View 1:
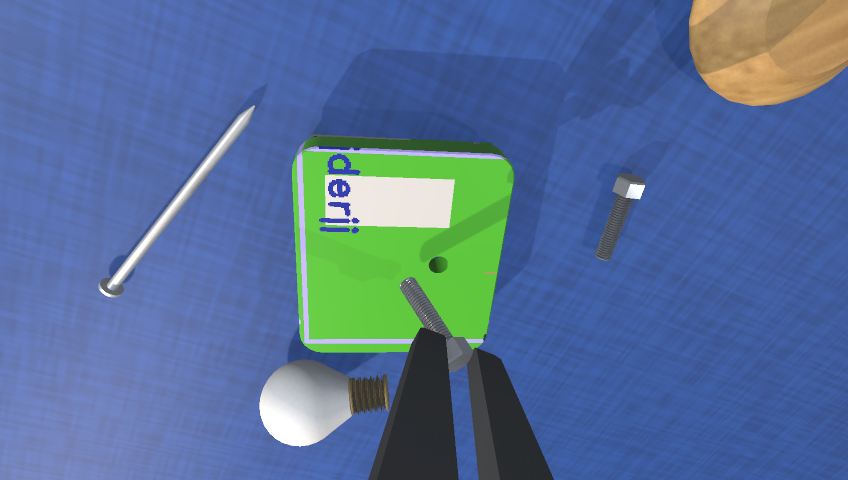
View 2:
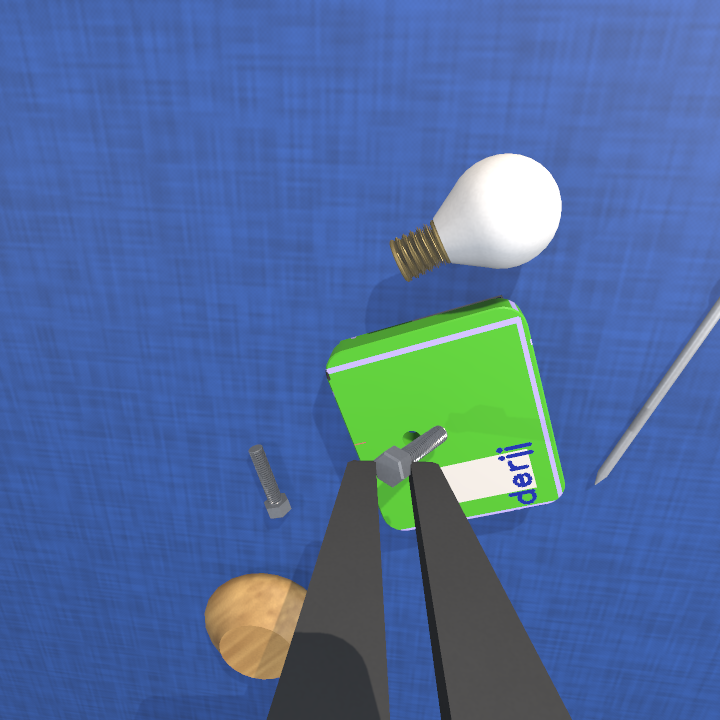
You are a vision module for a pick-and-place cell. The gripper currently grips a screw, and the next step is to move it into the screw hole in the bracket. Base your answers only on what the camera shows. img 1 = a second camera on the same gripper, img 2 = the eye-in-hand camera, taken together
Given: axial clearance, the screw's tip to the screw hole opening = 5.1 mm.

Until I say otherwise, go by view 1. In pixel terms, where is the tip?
(407,283)

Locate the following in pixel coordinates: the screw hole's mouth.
(438,264)

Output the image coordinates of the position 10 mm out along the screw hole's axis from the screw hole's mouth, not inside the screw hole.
(443,285)

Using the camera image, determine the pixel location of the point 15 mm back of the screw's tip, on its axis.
(434,326)

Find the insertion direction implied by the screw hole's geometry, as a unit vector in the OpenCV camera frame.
[-0.10, -0.49, 0.87]

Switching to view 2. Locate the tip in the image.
(439,433)

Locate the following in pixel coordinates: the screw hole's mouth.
(412,438)

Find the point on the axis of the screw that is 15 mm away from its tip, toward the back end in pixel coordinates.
(412,453)

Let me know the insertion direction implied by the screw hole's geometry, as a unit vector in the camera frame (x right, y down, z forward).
[0.11, -0.40, 0.91]

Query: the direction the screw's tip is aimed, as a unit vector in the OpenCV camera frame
[0.58, -0.21, 0.78]

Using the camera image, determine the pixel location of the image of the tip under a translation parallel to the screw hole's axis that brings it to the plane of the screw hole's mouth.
(439,424)

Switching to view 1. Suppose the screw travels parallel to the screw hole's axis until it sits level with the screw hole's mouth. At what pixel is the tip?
(405,272)

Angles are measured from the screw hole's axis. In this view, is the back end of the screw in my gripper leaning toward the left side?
No

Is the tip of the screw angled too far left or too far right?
Too far left

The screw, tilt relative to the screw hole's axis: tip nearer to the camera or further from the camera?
nearer

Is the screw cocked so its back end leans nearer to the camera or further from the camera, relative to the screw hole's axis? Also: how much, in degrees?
22.9° further

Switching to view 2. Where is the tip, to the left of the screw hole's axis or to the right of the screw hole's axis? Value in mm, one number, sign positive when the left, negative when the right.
-7.8

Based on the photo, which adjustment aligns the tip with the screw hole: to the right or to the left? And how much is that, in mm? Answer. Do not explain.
7.8 mm left
